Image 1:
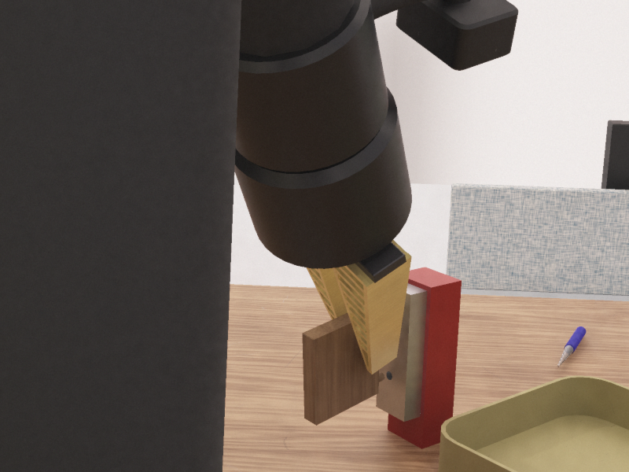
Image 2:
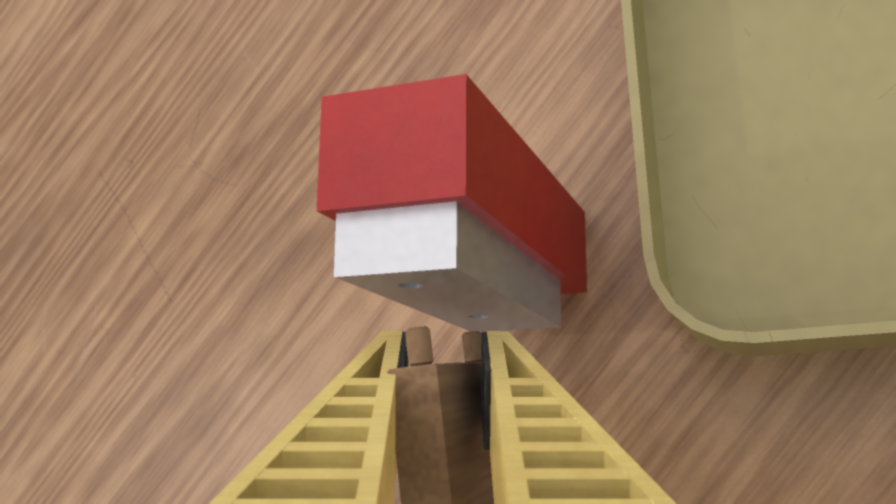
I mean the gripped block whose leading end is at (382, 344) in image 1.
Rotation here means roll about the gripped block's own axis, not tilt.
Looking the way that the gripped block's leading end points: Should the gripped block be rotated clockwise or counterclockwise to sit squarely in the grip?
clockwise
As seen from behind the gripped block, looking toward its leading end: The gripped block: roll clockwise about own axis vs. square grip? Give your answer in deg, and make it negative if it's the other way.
-17
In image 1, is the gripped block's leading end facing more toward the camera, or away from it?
away
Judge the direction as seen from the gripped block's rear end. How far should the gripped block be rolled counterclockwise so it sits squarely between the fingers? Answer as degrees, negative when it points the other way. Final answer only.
-17
